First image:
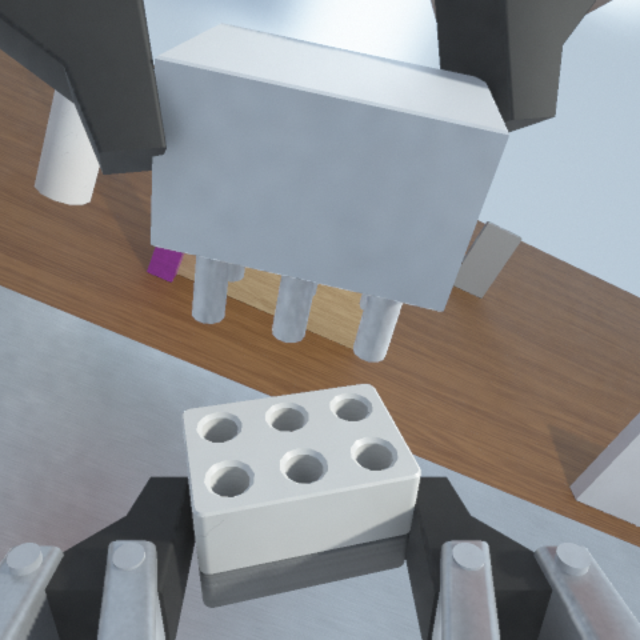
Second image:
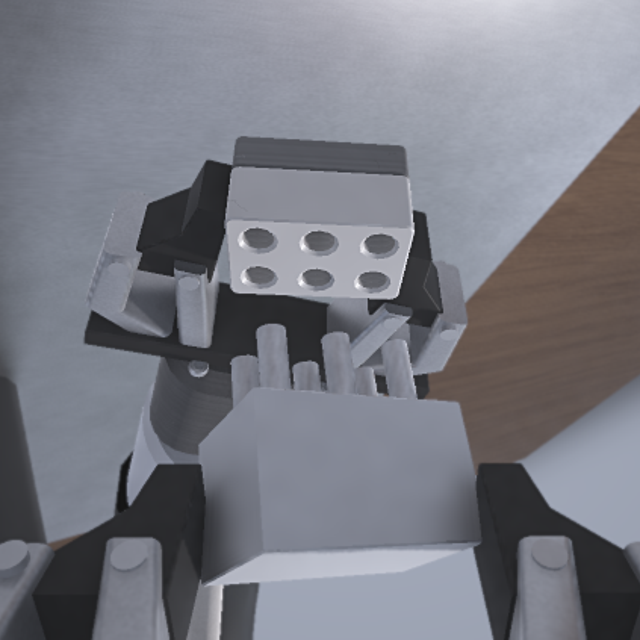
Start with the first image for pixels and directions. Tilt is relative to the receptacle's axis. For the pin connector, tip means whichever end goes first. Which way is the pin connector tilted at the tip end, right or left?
Left
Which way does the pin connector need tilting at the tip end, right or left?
Right
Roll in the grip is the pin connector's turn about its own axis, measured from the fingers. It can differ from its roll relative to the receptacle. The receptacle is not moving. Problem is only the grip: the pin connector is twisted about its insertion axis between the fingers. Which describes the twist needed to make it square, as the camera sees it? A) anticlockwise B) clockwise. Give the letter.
A
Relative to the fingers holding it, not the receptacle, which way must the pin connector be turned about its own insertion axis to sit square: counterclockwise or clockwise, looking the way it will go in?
Counterclockwise
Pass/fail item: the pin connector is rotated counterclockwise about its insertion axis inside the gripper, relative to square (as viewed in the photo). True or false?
False
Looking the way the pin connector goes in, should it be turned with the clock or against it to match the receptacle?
Against it
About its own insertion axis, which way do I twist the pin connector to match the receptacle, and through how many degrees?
Counterclockwise, through 23 degrees.
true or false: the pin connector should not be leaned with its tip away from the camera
true
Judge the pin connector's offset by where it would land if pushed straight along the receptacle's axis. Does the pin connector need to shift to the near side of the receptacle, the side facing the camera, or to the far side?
near
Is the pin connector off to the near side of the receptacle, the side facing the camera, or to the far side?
far
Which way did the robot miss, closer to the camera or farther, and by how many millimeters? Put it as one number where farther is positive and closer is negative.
+3.6 mm
